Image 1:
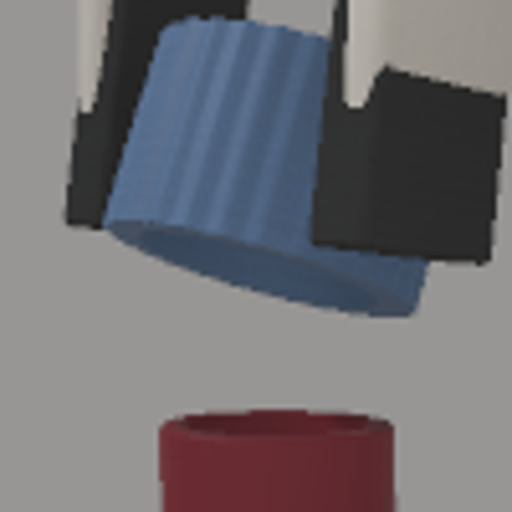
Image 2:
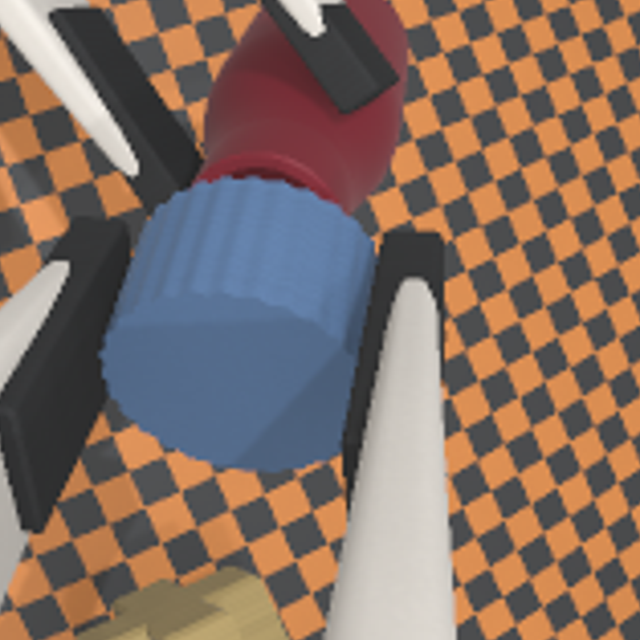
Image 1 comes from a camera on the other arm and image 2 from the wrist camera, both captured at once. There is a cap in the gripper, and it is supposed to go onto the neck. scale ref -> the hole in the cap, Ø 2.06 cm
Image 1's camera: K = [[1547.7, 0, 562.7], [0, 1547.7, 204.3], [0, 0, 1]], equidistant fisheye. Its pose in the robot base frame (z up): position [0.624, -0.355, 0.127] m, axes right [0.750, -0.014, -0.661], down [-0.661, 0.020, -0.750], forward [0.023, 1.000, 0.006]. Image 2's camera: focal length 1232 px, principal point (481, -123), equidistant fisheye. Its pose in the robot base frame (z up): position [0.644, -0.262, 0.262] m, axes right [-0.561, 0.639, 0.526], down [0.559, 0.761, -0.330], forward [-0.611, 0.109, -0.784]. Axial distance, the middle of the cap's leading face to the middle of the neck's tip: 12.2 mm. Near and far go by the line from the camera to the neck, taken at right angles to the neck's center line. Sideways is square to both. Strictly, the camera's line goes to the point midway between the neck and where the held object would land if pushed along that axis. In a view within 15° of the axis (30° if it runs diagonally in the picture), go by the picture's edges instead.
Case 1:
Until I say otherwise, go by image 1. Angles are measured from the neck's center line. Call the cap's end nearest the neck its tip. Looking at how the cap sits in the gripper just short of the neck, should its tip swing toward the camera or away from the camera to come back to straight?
Its tip should swing 10.0° away from the camera.
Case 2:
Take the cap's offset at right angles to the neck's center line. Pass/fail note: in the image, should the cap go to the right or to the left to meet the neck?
To the right
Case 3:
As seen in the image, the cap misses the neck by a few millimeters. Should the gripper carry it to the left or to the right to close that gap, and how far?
To the right, 1.4 mm
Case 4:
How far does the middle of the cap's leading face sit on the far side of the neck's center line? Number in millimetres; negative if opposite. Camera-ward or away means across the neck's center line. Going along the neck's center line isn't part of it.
1.1
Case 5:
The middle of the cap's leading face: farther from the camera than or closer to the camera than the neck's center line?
farther
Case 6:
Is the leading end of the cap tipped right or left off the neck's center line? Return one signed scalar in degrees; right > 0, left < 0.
-15.2
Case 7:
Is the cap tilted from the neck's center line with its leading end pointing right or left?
left
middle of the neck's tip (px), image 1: (276, 423)
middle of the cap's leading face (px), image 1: (258, 271)
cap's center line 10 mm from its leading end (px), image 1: (291, 154)
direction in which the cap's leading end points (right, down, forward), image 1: [-0.23, 0.95, -0.23]
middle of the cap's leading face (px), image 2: (261, 273)
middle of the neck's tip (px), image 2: (262, 230)
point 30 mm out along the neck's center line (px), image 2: (215, 358)
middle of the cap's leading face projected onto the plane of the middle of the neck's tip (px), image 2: (277, 228)
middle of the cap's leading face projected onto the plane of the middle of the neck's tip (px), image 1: (259, 421)
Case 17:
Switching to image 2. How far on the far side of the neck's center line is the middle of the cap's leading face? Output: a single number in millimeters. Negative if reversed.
-1.0
